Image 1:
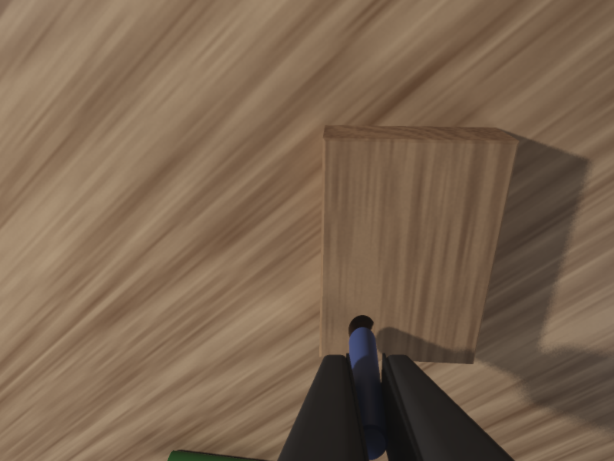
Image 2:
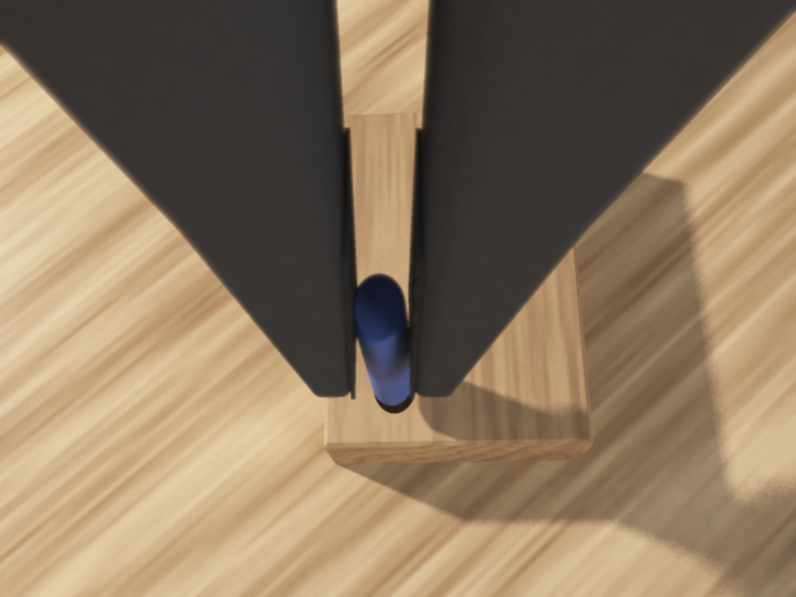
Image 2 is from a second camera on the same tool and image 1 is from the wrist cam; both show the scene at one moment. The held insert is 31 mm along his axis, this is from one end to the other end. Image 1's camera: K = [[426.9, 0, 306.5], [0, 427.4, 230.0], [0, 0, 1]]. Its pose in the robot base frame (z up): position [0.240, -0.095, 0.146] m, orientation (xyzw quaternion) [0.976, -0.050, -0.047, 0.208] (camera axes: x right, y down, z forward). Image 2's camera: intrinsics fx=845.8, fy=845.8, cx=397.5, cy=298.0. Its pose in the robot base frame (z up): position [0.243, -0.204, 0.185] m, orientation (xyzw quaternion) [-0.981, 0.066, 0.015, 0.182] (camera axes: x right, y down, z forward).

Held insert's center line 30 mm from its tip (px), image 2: (379, 311)
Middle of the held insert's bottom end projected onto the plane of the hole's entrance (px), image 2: (393, 383)

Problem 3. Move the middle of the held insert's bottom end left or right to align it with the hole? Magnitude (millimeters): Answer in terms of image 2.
0 mm
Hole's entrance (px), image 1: (361, 330)
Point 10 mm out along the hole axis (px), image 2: (390, 365)
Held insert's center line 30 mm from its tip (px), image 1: (370, 439)
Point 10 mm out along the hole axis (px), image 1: (363, 355)
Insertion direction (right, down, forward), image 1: [0.07, -0.41, 0.91]

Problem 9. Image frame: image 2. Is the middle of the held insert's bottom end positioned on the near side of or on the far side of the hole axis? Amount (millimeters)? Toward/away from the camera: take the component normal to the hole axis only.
0 mm
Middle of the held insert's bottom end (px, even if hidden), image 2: (392, 376)
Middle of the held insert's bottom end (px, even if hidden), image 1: (362, 341)
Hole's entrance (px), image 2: (394, 383)
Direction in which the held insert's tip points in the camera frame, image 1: [0.07, -0.41, 0.91]

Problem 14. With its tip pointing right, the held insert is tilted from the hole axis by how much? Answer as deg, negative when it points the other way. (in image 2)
0
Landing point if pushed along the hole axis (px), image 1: (361, 330)

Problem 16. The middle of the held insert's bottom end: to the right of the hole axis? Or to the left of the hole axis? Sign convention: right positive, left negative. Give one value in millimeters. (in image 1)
0

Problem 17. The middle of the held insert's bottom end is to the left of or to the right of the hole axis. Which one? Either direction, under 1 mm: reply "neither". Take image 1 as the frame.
neither
